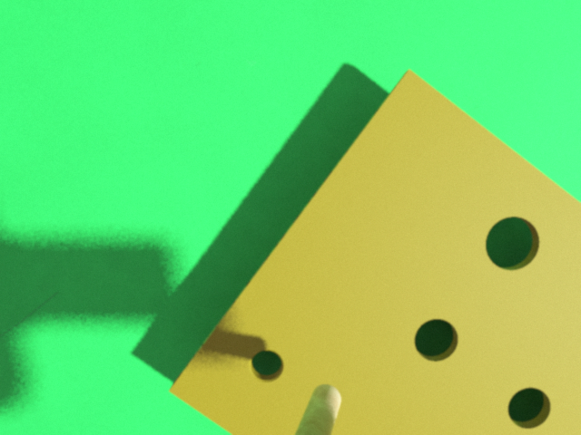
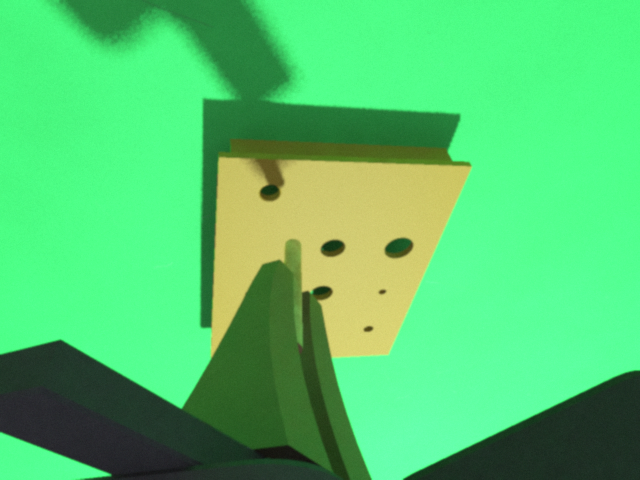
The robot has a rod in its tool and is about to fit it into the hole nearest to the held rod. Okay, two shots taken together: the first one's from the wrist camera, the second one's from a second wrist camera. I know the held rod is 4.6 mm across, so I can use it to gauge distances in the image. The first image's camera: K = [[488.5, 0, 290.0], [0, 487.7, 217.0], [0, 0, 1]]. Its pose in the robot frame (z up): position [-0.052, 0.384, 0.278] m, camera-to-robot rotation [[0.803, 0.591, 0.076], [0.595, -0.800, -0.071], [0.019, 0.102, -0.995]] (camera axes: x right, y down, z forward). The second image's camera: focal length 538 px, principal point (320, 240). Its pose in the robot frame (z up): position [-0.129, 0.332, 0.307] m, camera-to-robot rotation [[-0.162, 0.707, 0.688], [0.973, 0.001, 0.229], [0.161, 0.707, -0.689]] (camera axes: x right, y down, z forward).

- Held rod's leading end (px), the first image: (326, 398)
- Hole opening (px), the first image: (266, 365)
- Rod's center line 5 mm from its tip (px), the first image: (320, 414)
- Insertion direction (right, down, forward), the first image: [-0.02, -0.10, 0.99]
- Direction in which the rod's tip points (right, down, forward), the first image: [0.24, -0.11, 0.97]
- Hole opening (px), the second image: (270, 193)
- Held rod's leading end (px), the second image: (293, 245)
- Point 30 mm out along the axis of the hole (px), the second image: (282, 274)
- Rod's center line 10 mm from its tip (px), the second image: (292, 267)
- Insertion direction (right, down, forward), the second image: [-0.16, -0.71, 0.69]
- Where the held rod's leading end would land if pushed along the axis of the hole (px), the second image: (287, 214)
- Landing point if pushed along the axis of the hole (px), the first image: (319, 365)

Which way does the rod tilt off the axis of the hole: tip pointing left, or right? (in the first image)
Right

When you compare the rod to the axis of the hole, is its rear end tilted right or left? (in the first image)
Left

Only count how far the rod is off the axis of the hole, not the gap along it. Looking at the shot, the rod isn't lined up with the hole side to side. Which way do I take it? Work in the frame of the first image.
Left

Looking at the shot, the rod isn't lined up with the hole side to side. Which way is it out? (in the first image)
Right
